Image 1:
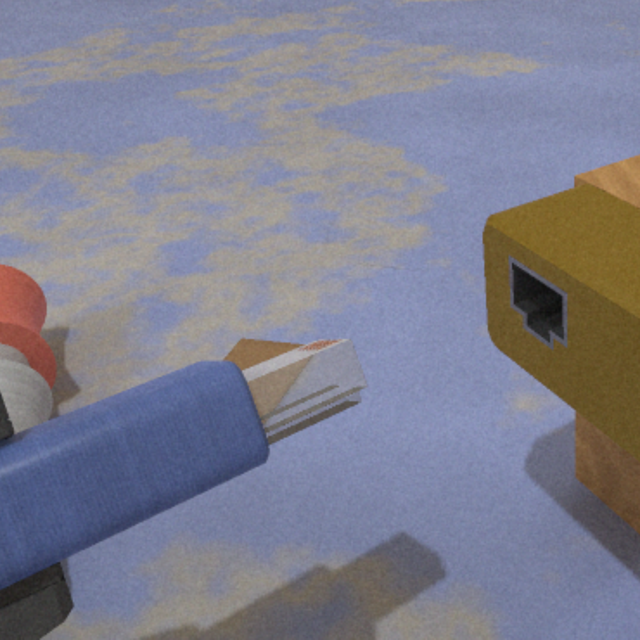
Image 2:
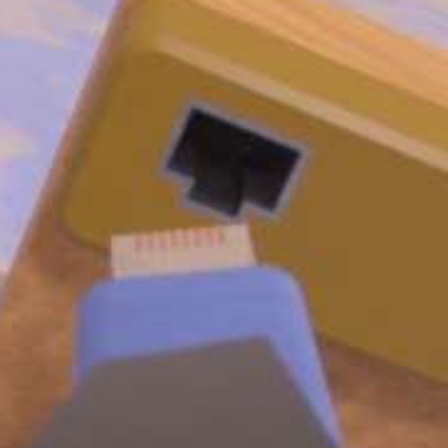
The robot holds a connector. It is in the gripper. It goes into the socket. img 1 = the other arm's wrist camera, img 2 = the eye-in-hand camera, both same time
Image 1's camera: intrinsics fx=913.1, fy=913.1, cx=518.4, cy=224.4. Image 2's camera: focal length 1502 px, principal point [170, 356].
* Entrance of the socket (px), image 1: [537, 300]
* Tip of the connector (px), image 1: [342, 362]
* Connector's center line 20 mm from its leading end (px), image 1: [197, 424]
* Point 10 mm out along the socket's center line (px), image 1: [480, 323]
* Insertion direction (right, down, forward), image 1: [0.81, -0.28, 0.51]
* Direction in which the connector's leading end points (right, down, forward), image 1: [0.77, -0.29, 0.57]
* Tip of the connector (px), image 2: [181, 264]
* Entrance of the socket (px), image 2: [233, 160]
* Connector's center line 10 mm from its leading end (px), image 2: [188, 316]
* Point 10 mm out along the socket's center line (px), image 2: [233, 195]
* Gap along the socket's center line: 29.0 mm
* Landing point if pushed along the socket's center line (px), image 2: [189, 150]
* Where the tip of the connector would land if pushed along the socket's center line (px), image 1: [519, 292]
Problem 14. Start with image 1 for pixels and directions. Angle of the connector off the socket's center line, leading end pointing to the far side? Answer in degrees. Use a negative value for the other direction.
4
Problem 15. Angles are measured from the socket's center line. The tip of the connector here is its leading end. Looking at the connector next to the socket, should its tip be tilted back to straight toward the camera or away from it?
Its tip should be tilted back toward the camera.
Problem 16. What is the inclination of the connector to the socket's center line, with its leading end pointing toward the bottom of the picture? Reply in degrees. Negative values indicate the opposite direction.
-2
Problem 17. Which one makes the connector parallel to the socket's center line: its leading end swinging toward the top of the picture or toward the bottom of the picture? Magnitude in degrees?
2° down
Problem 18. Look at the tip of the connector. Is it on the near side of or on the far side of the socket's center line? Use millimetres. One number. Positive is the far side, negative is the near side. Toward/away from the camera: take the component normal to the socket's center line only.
4.3
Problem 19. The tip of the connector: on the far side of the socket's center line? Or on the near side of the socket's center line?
Far side
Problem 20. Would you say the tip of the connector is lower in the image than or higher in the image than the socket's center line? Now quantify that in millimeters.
2.0 mm higher
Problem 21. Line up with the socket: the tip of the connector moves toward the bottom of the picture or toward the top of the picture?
Down
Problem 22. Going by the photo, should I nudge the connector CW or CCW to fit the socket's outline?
Nudge it 27° CW.
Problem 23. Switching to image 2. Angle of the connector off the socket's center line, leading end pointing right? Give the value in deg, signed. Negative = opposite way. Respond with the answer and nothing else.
-4
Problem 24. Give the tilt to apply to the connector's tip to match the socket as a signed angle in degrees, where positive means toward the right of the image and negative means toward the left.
+4°
